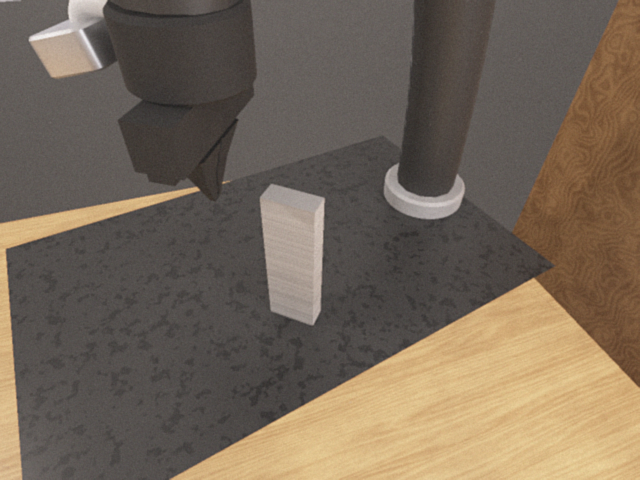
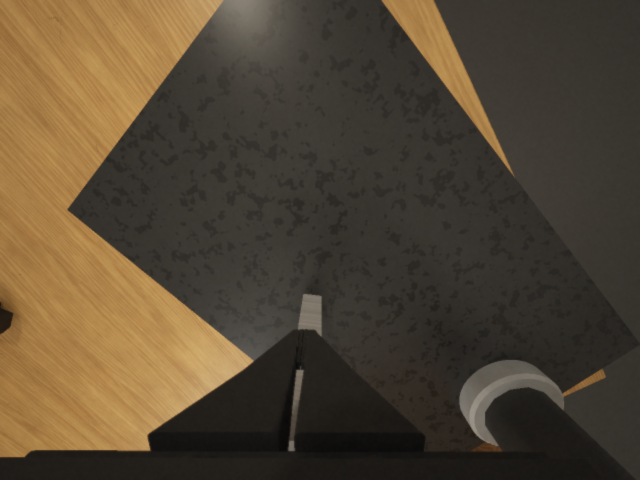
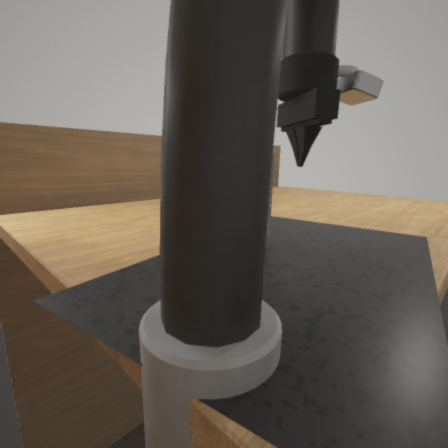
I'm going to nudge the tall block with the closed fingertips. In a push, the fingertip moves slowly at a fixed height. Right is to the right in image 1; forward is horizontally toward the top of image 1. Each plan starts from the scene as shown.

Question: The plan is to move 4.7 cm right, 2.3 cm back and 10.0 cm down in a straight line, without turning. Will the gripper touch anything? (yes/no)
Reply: yes

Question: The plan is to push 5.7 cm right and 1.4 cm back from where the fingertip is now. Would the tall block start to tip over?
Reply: Yes

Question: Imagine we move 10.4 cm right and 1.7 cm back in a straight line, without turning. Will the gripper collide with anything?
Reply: Yes.
